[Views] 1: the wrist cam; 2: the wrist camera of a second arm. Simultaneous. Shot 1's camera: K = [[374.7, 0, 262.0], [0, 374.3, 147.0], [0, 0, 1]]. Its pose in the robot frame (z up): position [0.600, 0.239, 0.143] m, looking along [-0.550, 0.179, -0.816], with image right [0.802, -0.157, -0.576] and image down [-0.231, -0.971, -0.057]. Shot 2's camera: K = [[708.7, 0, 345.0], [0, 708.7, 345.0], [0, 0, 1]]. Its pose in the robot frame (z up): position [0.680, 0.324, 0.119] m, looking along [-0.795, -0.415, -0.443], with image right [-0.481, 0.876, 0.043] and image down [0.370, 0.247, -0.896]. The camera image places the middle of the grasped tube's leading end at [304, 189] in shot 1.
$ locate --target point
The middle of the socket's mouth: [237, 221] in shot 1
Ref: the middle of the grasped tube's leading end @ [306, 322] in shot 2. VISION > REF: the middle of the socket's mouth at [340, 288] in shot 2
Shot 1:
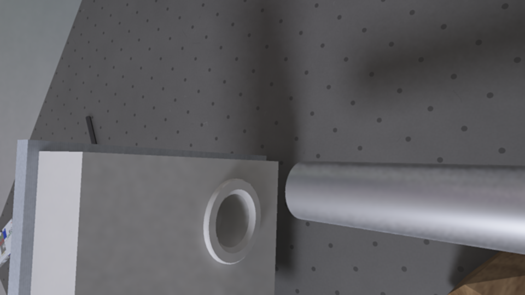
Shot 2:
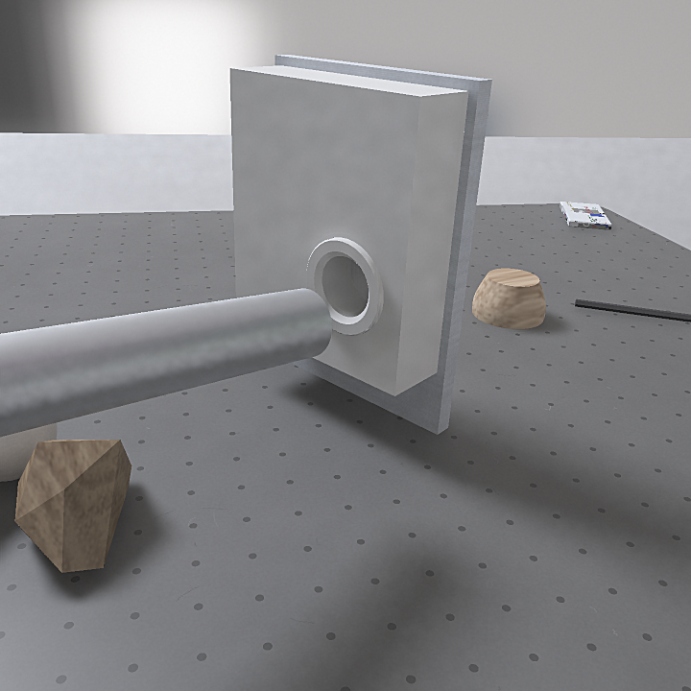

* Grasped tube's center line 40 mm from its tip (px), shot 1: [454, 203]
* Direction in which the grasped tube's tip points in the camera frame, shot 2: [0.66, -0.16, 0.74]
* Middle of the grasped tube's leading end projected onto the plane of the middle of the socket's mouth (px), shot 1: [235, 184]
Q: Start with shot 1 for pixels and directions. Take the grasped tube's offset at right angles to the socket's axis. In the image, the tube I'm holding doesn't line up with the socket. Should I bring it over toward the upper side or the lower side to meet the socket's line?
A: lower
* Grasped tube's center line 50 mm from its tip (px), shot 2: [120, 360]
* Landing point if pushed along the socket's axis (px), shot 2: [374, 296]
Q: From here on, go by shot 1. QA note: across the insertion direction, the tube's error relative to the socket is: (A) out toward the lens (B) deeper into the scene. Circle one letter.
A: A
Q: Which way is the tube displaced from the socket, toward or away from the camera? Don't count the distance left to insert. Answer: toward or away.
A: toward
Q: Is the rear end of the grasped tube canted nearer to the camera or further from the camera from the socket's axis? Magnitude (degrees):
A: Nearer, 9°
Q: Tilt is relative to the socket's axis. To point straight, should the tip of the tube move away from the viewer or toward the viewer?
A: toward
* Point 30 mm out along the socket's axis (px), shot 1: [320, 233]
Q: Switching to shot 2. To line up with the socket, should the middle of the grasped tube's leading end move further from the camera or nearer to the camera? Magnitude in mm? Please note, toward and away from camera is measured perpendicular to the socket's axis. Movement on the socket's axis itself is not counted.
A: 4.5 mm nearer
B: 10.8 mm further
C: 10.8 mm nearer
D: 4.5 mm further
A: B
